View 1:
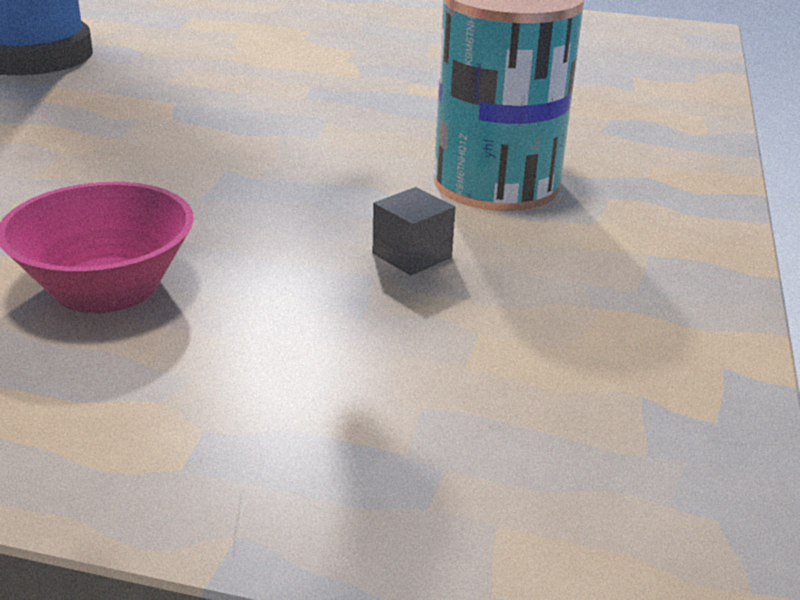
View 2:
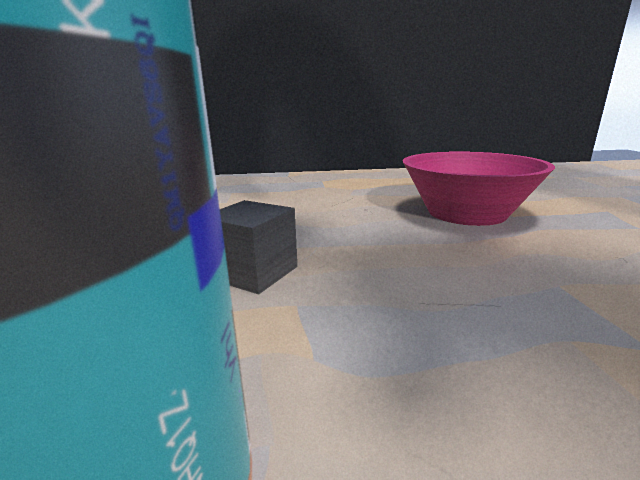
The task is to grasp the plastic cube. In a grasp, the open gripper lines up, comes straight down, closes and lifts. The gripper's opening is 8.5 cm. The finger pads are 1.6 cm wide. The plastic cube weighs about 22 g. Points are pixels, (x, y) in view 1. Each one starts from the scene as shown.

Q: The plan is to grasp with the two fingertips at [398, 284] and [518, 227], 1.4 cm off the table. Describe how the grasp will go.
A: The fingers miss it, and close on air.

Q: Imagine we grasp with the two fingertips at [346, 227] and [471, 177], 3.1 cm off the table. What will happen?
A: The fingers miss it, and close on air.

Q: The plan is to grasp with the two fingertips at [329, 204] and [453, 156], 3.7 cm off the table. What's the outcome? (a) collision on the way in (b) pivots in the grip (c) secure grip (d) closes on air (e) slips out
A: a
